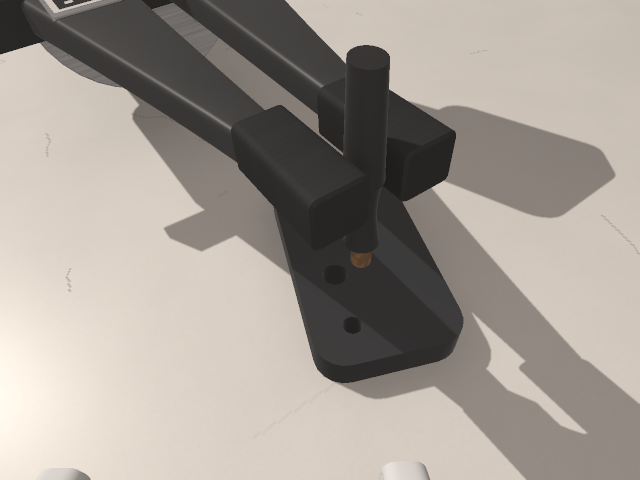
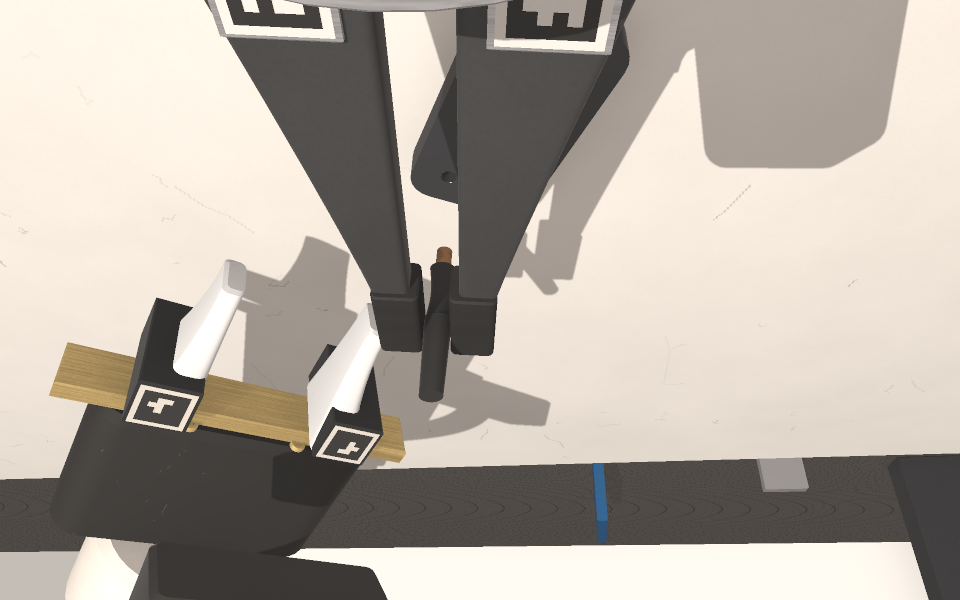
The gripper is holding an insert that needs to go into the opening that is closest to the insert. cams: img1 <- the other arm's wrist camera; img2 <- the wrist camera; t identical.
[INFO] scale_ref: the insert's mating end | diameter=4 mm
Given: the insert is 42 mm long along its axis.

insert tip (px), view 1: (360,260)
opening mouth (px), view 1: (352,325)
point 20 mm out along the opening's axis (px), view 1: (356,272)
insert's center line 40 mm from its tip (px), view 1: (367,68)
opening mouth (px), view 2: (448,177)
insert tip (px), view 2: (444,250)
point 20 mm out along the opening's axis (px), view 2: (445,233)
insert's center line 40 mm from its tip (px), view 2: (431,390)
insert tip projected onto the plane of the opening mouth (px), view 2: (449,179)
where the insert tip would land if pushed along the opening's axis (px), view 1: (355,328)

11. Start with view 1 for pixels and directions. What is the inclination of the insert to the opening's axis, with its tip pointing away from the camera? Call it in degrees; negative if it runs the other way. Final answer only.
1

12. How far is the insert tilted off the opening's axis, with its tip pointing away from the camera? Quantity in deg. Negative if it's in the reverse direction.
1

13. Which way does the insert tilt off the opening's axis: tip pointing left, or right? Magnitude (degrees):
right, 1°

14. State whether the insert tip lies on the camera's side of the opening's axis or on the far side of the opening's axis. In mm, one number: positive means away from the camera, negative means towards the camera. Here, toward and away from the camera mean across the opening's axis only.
-1

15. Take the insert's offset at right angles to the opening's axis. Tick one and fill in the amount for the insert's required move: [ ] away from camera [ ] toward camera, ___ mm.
Away from camera, 1 mm
